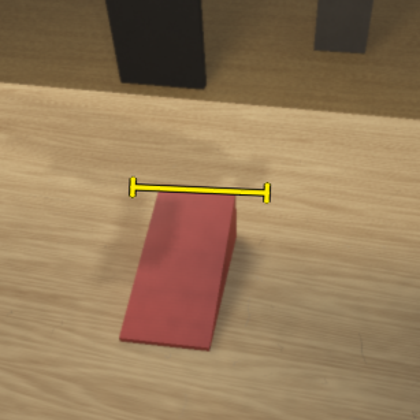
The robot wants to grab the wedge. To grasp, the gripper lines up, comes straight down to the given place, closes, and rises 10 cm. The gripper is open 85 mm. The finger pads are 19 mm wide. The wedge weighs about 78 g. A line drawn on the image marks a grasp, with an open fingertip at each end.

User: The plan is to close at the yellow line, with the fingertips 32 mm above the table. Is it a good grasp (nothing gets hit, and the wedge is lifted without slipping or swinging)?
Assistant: Yes.
